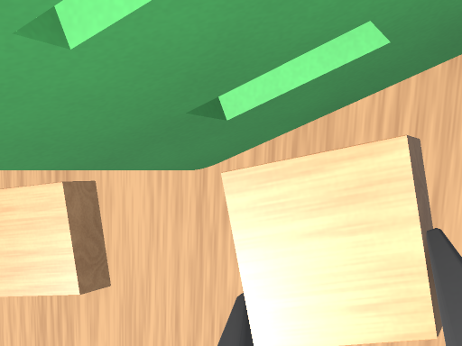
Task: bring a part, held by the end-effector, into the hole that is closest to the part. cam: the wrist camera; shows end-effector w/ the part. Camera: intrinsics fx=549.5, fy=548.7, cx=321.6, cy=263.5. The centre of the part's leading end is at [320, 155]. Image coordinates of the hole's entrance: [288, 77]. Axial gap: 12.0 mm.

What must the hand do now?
Swing the part's tail end 10° right and 4° closer to the camera, pivoting on its leading end. Shift the part 0.6 mm left and 2.0 mm closer to the camera. Then push it straight in.

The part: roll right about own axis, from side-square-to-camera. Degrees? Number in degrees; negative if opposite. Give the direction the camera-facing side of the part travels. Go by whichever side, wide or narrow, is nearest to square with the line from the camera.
-18

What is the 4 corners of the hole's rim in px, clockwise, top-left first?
[185, 113], [370, 20], [390, 42], [227, 120]

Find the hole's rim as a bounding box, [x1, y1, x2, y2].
[185, 20, 390, 120]

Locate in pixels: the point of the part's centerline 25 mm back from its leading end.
[347, 314]

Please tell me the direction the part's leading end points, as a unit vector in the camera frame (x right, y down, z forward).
[-0.17, -0.98, -0.12]

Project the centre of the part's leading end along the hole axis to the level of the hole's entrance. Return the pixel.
[294, 79]
